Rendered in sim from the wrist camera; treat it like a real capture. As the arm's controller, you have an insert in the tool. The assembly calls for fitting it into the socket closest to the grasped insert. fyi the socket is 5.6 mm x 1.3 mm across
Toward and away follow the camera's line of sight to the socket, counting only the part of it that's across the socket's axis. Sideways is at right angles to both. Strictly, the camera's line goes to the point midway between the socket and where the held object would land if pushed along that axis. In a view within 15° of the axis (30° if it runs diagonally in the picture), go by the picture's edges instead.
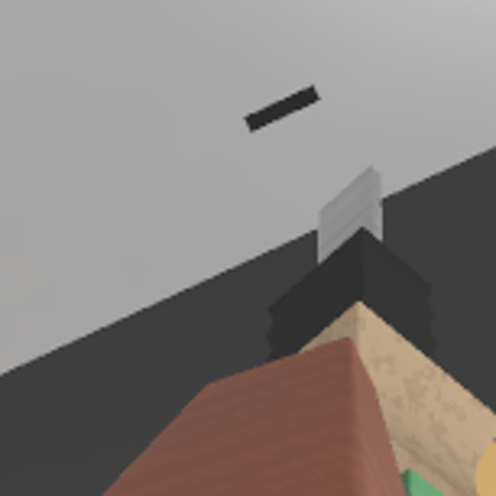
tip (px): [349, 191]
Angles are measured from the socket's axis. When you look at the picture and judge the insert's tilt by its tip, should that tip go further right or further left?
The tip should go further left.
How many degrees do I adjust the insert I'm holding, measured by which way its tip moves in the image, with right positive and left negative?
-11°
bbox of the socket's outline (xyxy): [243, 84, 320, 132]
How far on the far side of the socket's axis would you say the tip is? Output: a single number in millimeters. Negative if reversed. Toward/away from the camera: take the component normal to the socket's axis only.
3.7
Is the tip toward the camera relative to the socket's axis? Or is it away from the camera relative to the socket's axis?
away
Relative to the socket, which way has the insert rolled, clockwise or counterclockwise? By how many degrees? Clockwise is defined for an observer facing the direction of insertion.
counterclockwise, 23°
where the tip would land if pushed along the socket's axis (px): [327, 141]
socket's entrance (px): [282, 108]
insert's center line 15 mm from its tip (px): [350, 313]
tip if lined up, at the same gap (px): [301, 158]
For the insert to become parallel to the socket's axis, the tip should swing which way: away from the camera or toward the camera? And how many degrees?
away, 3°
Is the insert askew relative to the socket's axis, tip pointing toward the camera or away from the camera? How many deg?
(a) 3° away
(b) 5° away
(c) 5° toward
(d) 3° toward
d
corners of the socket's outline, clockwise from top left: [243, 117], [313, 84], [320, 100], [250, 132]
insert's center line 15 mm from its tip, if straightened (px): [391, 288]
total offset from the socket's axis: 4.3 mm
